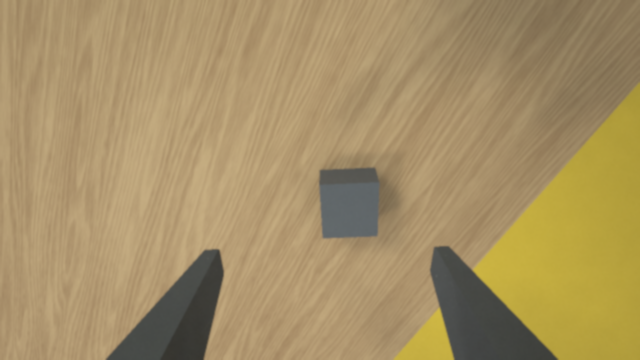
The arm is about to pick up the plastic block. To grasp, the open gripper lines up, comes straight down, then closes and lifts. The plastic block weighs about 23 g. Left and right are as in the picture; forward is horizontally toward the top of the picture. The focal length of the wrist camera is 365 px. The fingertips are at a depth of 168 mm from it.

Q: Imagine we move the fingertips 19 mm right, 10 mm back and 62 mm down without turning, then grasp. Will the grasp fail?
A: No

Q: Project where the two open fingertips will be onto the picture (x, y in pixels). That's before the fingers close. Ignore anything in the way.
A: (278, 204) and (434, 202)

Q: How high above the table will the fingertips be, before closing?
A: 10 mm
